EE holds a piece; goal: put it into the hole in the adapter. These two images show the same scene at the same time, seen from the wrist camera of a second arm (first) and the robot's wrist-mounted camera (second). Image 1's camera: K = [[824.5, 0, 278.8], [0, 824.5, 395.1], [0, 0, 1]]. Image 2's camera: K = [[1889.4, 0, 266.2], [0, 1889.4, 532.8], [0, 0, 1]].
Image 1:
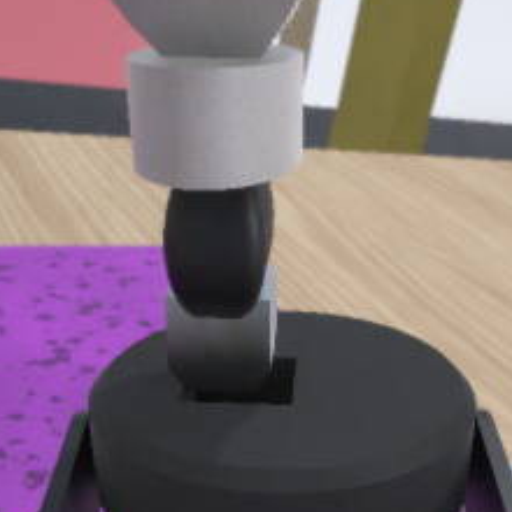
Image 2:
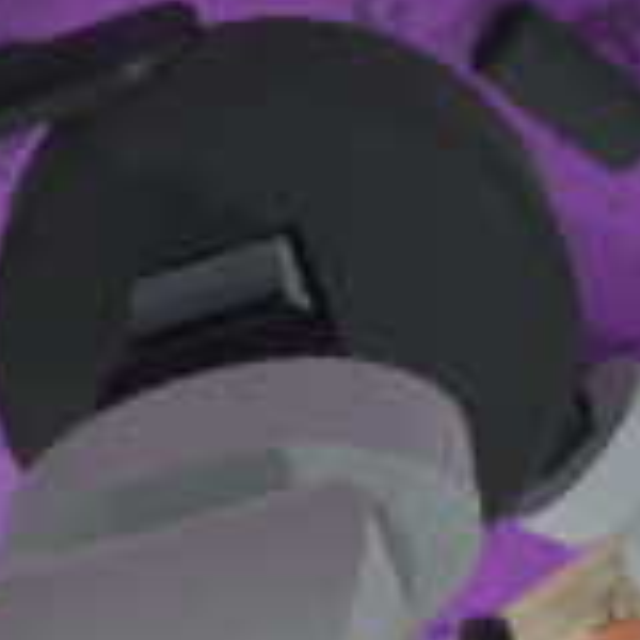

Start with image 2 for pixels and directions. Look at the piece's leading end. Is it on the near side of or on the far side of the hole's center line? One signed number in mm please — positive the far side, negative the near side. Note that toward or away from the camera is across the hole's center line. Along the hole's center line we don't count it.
-2.1
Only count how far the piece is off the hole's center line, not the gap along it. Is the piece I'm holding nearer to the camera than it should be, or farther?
It's nearer than it should be.
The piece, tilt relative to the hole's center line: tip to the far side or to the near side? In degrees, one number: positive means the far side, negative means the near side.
-0.1
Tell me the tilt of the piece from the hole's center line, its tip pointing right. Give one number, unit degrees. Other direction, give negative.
+0.1
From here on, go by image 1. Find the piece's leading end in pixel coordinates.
(225, 376)
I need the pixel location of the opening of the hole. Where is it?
(240, 378)
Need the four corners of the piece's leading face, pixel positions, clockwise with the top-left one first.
(197, 361), (261, 363), (256, 392), (187, 390)
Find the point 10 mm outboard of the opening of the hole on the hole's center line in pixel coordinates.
(239, 316)
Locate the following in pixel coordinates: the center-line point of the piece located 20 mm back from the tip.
(222, 248)
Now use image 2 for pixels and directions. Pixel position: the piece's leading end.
(235, 304)
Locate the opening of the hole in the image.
(243, 322)
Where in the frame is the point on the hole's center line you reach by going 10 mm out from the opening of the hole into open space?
(242, 374)
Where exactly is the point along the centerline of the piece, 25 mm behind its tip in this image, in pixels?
(232, 442)
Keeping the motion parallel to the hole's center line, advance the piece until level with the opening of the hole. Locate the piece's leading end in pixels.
(235, 302)
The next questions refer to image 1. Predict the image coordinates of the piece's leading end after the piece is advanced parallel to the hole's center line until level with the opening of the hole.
(225, 377)
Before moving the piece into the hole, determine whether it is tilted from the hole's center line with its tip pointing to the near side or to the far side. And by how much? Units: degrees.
0.1 deg to the far side
